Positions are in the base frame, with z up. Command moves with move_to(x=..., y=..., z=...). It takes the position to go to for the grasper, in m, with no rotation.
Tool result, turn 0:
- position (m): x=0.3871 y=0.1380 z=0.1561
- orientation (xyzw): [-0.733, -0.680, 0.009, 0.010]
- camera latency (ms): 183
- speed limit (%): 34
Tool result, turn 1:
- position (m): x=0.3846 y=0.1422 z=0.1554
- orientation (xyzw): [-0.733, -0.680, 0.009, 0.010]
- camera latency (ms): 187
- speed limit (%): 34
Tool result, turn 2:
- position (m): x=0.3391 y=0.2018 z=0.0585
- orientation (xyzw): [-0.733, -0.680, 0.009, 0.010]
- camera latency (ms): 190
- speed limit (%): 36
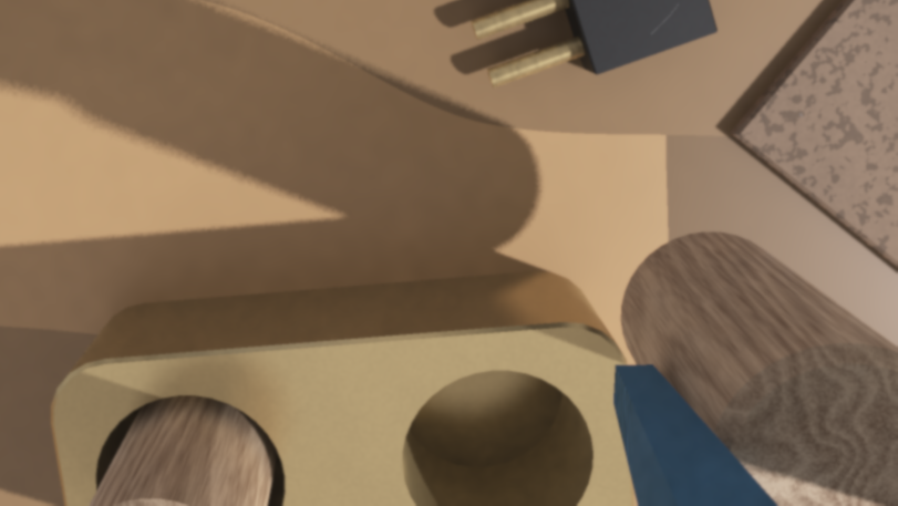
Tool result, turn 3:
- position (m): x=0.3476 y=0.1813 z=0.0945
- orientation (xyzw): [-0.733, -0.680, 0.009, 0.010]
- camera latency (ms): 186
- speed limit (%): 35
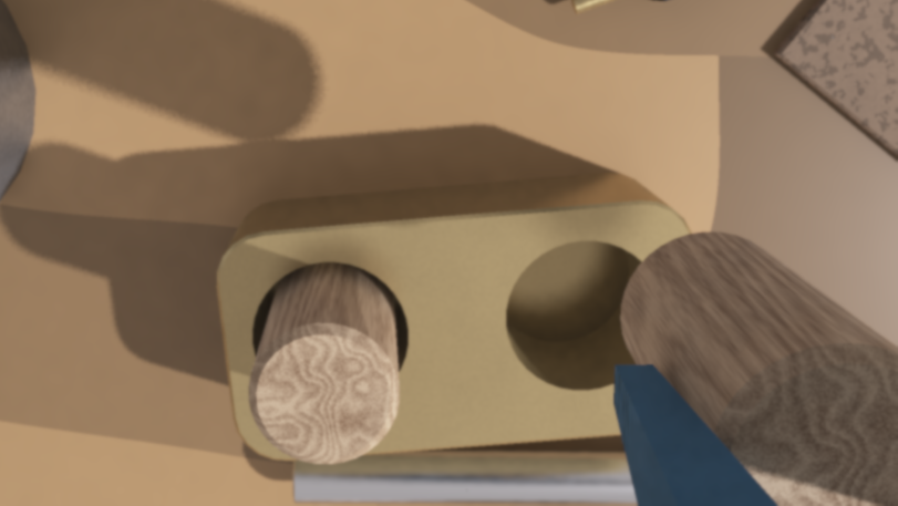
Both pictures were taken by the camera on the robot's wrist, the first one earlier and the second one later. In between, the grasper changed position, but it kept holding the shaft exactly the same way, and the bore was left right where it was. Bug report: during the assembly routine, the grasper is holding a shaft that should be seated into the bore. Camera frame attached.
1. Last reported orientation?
[-0.733, -0.680, 0.009, 0.010]

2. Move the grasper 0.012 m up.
move_to(x=0.3476, y=0.1813, z=0.1065)

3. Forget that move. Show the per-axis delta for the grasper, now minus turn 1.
x=-0.0370 y=0.0391 z=-0.0609
